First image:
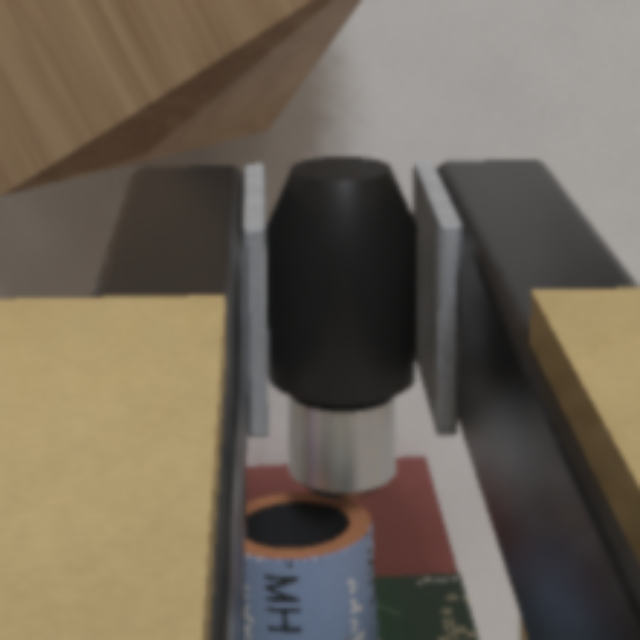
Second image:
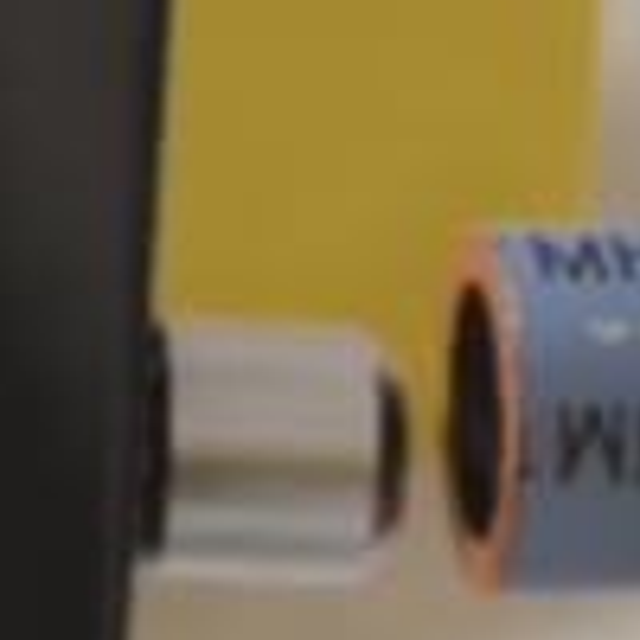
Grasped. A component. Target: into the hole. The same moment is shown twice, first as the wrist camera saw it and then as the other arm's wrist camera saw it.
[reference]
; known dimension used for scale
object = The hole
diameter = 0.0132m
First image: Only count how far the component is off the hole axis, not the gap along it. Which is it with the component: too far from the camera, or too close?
Too far from the camera, 5 mm.

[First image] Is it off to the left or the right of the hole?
right

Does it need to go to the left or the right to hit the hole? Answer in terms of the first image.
left

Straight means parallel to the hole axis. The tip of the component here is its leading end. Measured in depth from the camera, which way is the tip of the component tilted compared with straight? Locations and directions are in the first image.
Away from the camera

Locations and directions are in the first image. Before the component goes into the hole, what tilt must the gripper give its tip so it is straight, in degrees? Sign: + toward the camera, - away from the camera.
+3°
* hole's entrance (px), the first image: [294, 524]
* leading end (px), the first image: [342, 482]
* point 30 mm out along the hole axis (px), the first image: [277, 281]
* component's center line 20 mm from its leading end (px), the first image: [341, 328]
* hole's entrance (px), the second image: [476, 411]
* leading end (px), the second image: [393, 458]
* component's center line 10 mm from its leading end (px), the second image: [198, 448]
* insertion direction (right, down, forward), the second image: [0.95, -0.07, 0.30]
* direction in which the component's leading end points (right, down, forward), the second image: [0.96, 0.00, 0.28]
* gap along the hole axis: 3 mm
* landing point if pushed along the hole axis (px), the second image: [446, 457]
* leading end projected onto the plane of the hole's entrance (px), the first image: [343, 503]
